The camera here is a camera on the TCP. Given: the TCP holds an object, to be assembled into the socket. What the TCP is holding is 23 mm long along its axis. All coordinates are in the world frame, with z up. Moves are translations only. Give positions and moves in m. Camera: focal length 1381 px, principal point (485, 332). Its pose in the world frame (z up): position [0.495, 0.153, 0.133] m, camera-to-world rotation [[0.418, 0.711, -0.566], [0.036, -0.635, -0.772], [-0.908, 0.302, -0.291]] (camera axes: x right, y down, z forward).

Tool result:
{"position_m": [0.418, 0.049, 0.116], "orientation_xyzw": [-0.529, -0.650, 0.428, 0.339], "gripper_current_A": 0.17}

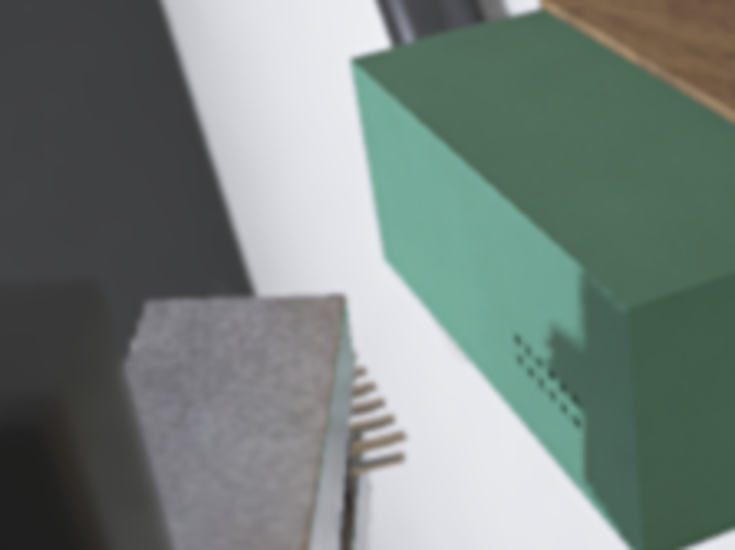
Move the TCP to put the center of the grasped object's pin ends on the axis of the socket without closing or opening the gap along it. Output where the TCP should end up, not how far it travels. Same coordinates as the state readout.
[0.420, 0.046, 0.116]
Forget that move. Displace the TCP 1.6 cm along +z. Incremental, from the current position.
[0.000, 0.000, 0.016]
